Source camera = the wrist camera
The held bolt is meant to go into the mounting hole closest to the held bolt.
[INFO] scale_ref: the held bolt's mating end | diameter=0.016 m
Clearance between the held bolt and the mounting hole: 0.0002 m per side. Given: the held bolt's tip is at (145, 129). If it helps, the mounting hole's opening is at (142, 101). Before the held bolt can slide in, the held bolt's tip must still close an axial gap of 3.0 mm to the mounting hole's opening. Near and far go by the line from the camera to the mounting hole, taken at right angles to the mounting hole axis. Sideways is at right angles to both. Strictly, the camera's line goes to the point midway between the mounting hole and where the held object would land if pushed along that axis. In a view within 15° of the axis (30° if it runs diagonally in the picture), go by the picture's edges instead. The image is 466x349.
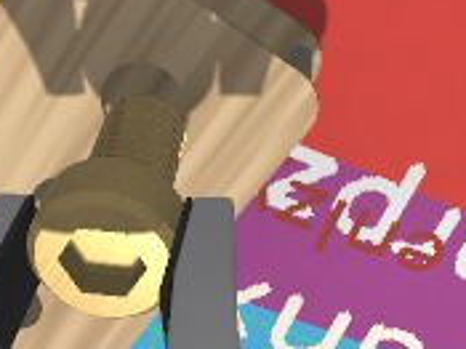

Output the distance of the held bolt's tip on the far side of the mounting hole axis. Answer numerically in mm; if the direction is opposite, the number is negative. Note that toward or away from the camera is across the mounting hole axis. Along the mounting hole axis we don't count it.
3.7
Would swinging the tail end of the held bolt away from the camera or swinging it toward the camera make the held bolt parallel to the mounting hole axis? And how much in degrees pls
toward, 0.7°
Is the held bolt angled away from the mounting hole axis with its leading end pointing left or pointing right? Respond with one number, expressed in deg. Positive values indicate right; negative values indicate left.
-1.8
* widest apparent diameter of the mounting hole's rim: 85 px
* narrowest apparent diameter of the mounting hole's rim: 75 px
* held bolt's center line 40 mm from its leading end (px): (103, 259)
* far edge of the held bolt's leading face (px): (132, 158)
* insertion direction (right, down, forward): [-0.01, -0.52, 0.85]
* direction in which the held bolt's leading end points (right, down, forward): [-0.03, -0.54, 0.84]
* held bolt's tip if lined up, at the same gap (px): (139, 108)
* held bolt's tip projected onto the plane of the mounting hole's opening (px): (147, 121)
